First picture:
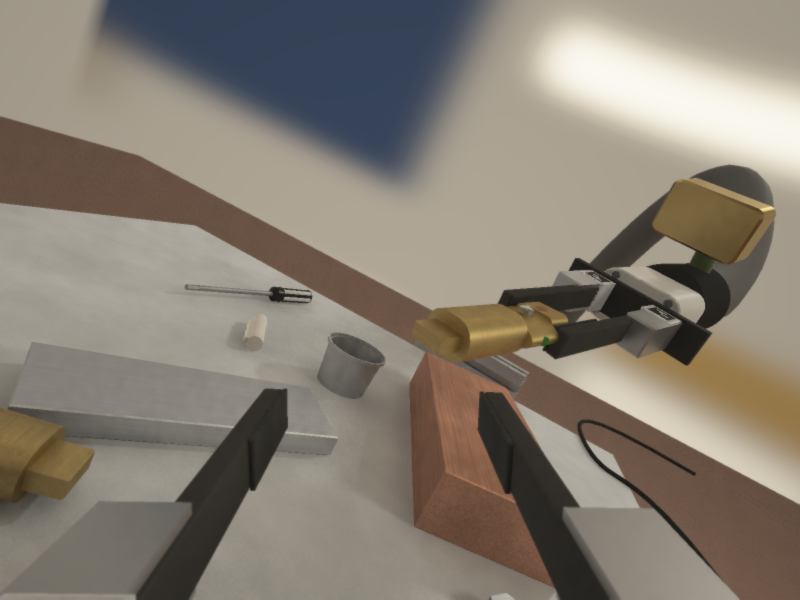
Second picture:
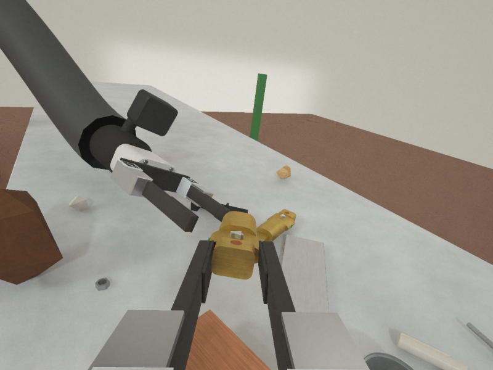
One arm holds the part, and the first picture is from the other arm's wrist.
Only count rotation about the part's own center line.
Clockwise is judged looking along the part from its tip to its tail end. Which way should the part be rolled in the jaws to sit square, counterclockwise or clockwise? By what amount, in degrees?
8 degrees clockwise
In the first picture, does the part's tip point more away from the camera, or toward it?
Toward
